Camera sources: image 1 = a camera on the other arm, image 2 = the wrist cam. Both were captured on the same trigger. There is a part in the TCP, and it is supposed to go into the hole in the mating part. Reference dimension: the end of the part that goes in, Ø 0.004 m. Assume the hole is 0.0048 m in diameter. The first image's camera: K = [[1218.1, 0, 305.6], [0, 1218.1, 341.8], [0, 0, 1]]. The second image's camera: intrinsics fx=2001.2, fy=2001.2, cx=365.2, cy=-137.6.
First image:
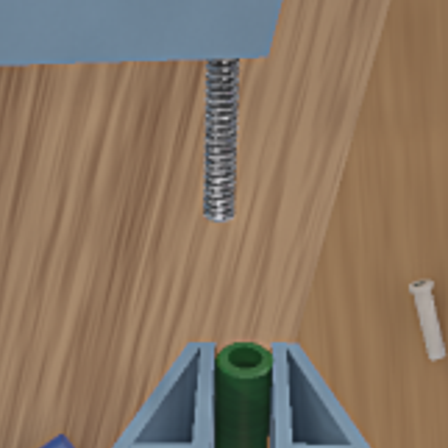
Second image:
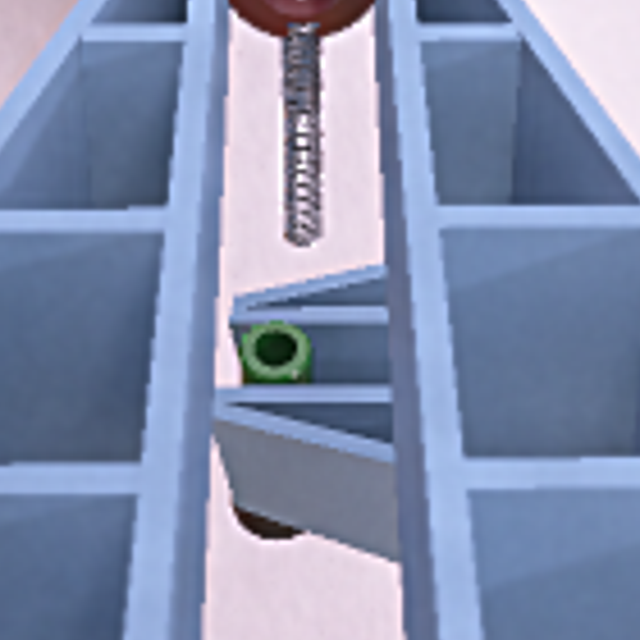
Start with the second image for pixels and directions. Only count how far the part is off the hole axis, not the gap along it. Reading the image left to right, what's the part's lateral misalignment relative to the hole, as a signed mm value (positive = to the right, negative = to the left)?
+2.9 mm

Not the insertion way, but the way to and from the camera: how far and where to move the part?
4.6 mm farther from the camera

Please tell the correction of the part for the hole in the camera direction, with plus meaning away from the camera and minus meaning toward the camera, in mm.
+4.6 mm
